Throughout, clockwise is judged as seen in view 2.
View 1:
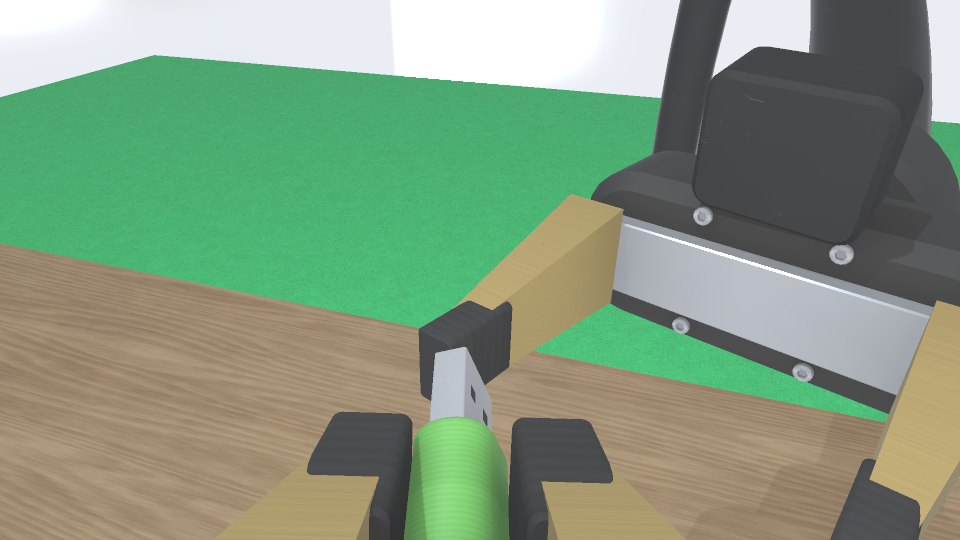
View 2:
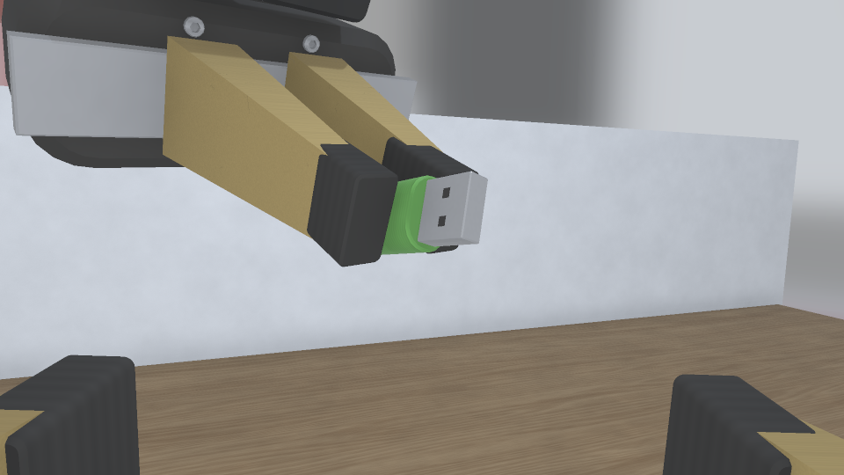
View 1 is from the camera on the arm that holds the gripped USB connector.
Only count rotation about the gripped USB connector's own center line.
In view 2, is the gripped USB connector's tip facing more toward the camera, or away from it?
Toward
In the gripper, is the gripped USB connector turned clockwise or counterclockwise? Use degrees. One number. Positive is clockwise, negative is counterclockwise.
20
